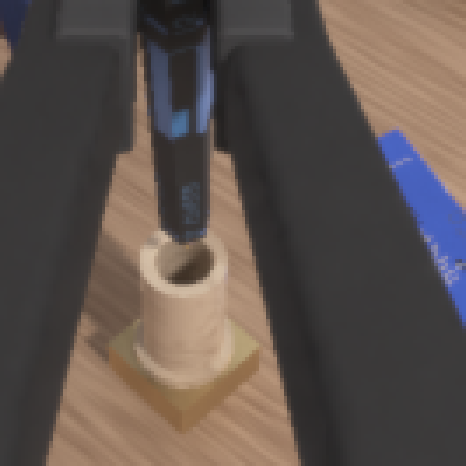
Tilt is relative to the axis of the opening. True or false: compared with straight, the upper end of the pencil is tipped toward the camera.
True
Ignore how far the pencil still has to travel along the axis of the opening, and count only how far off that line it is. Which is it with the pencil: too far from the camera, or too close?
Too close to the camera, 3 mm.
